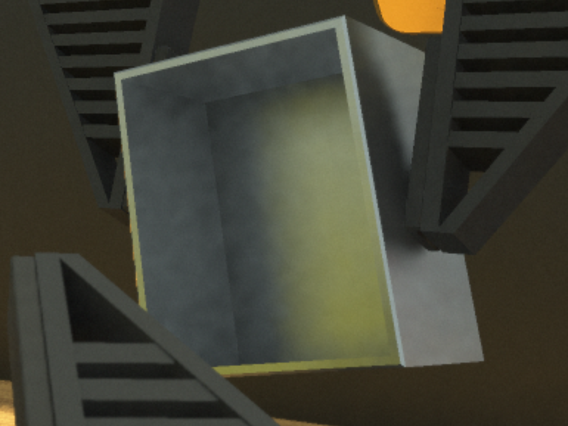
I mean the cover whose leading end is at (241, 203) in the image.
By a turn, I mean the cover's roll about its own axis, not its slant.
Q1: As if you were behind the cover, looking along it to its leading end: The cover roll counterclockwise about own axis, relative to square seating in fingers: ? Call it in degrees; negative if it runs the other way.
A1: -11
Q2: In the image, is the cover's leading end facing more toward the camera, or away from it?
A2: Toward
